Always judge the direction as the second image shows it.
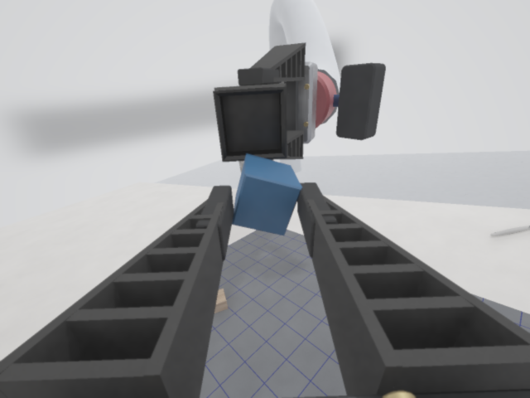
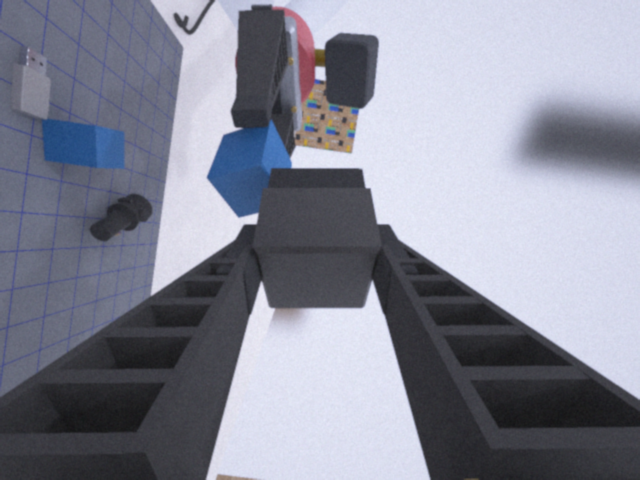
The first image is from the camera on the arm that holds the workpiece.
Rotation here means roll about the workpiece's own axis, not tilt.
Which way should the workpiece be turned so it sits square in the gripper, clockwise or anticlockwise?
clockwise
